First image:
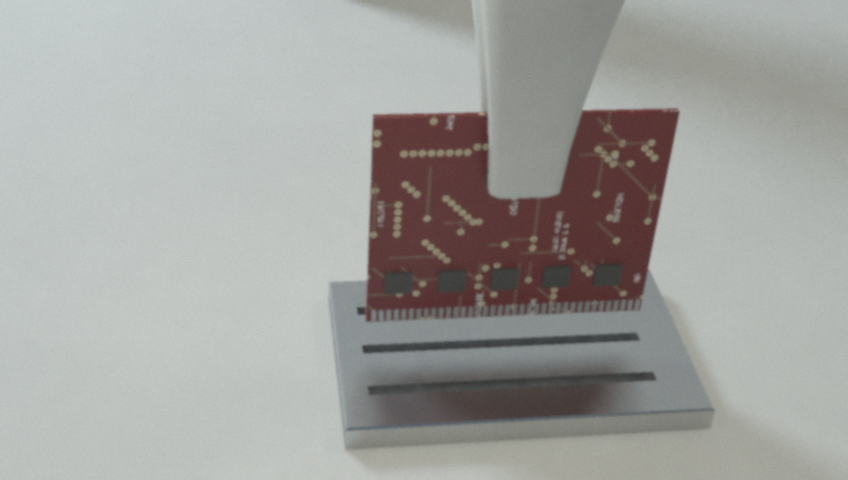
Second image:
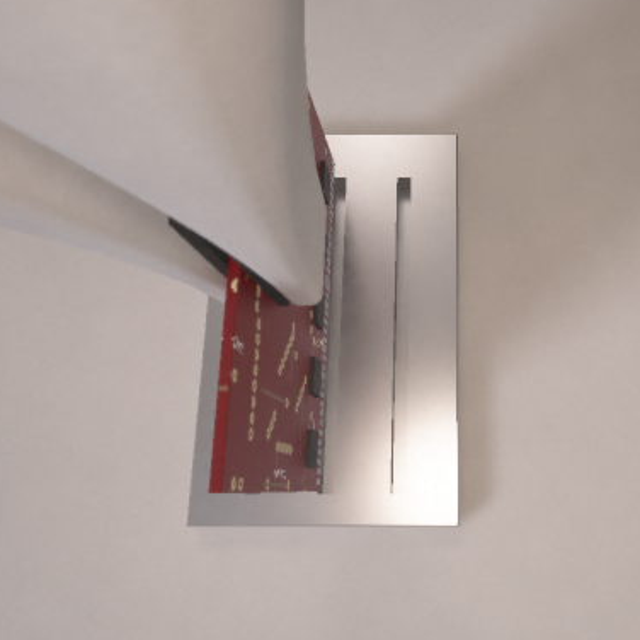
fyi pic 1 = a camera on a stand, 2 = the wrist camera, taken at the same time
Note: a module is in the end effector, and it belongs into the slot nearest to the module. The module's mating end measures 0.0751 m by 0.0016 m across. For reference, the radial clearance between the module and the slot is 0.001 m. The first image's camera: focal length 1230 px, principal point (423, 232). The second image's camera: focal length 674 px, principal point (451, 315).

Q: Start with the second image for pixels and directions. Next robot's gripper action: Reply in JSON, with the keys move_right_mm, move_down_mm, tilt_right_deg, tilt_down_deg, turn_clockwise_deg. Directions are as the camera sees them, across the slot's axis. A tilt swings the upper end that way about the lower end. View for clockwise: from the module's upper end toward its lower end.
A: {"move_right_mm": 0.3, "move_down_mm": -0.4, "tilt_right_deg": 0, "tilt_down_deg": 0, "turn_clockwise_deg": 0}
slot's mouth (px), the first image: (502, 342)
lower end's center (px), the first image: (504, 314)
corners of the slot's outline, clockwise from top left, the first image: (361, 345), (636, 332), (640, 340), (363, 353)
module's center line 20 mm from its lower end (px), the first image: (511, 255)
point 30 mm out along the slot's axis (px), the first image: (513, 254)
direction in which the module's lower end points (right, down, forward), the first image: [-0.05, 0.81, 0.58]
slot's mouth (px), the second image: (333, 326)
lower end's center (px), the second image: (324, 317)
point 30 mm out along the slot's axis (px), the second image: (306, 290)
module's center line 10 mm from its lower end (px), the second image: (315, 305)
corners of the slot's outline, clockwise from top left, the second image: (332, 177), (346, 177), (333, 494), (317, 494)
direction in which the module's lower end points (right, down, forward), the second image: [0.00, 0.25, 0.97]
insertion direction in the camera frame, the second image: [0.00, 0.25, 0.97]
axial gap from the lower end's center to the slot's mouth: 9.7 mm
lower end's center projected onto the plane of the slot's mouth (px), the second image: (331, 327)
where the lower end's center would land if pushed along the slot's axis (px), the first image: (501, 342)
